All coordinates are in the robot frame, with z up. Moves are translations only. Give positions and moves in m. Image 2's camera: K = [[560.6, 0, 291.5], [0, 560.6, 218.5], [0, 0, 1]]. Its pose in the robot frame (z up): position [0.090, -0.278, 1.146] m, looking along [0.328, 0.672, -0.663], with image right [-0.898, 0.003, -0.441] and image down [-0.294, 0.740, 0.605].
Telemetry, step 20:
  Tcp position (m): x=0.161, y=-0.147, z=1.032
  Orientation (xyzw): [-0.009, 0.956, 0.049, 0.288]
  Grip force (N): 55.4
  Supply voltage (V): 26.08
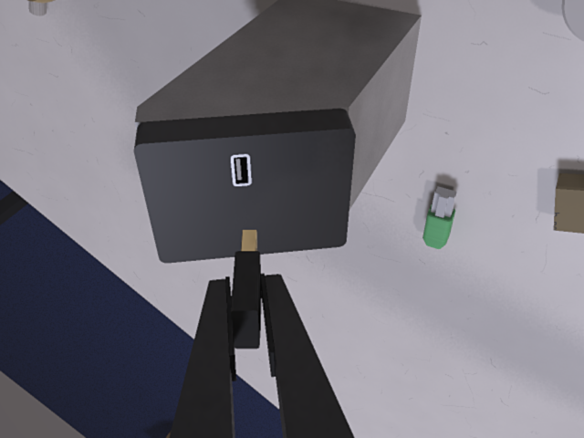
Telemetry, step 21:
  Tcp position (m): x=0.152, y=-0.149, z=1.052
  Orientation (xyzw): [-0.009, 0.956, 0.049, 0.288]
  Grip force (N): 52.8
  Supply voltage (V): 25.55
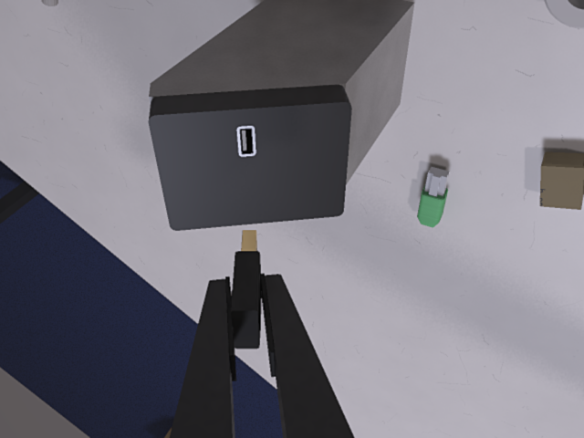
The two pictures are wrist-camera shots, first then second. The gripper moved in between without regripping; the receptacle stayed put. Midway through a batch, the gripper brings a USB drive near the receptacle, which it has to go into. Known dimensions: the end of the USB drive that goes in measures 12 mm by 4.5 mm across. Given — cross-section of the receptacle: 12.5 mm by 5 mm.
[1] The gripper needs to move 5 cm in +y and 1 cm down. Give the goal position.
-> x=0.152, y=-0.099, z=1.042
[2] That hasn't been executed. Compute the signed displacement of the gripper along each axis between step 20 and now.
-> x=-0.009, y=-0.002, z=0.020
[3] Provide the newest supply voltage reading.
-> 25.55 V
